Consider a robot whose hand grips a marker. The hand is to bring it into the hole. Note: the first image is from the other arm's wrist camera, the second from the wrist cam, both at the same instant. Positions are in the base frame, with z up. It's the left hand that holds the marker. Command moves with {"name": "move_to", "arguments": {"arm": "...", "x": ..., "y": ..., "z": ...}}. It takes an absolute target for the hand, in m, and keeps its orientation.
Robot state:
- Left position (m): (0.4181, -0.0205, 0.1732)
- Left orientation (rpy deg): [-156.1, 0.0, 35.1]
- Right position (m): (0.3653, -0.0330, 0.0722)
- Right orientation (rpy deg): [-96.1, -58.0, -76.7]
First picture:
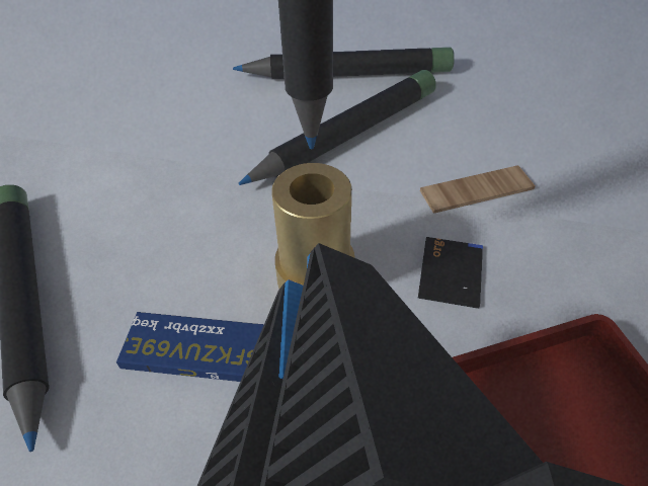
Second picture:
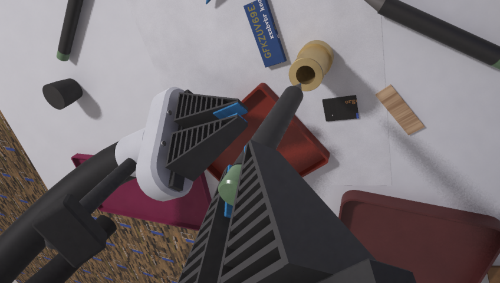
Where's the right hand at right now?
(0.3653, -0.0330, 0.0722)
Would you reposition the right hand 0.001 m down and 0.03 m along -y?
{"name": "move_to", "arguments": {"arm": "right", "x": 0.3653, "y": -0.0630, "z": 0.0712}}
